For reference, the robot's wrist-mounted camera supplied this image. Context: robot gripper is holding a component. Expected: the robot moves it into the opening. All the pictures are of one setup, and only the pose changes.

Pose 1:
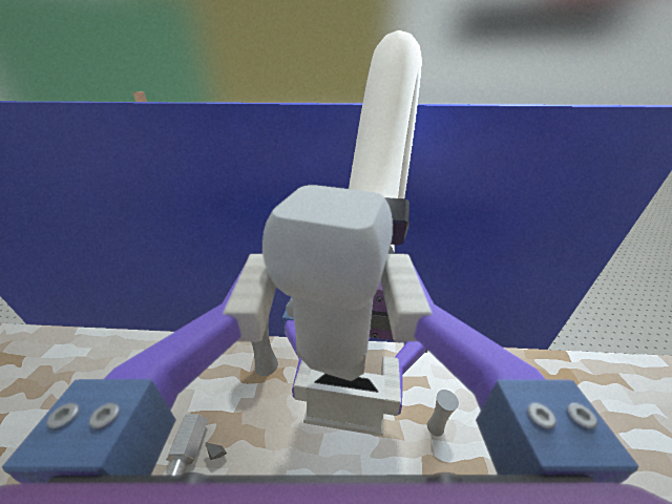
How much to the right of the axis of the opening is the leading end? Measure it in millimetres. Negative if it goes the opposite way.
-8.2

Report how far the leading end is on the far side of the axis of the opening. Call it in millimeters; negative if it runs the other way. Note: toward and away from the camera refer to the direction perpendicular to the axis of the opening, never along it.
-3.1
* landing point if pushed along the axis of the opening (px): (331, 385)
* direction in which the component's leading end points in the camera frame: [-0.01, 0.84, 0.55]

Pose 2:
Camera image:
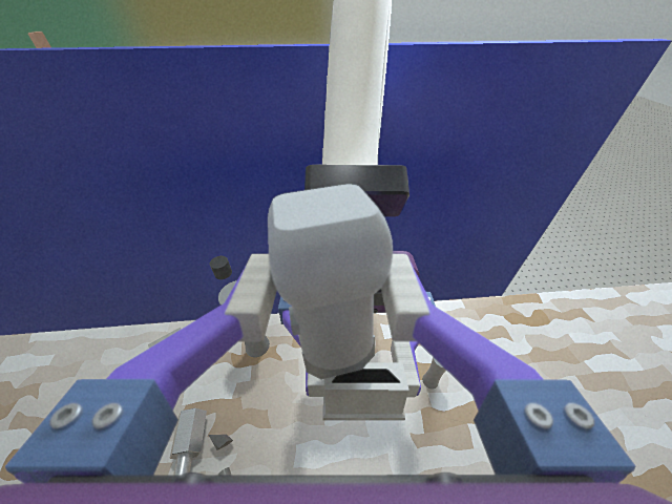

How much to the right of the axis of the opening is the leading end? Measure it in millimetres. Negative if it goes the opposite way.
-13.0

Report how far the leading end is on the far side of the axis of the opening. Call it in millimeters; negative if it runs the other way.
1.2
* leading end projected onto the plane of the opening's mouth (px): (340, 371)
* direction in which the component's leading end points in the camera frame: [0.08, 0.83, 0.55]

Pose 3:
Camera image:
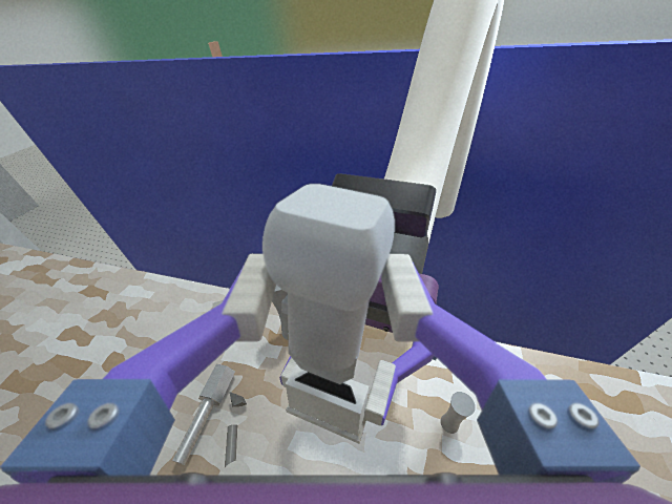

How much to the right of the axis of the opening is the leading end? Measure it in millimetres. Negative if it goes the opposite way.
-2.6

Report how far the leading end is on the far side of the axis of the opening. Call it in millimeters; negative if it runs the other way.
2.4
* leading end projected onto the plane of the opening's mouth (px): (322, 380)
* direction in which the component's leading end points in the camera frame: [-0.08, 0.84, 0.53]

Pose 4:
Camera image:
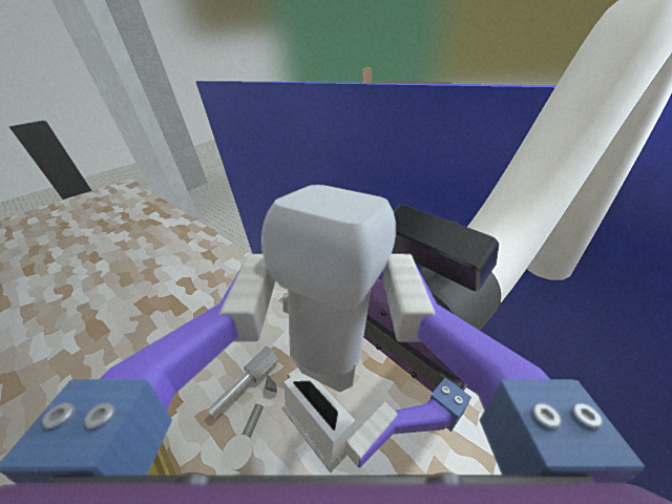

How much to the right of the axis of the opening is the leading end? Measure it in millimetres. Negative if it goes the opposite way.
2.1

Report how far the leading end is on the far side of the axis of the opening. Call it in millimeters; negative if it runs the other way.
0.3
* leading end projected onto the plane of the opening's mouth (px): (321, 399)
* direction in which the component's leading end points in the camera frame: [-0.06, 0.87, 0.48]
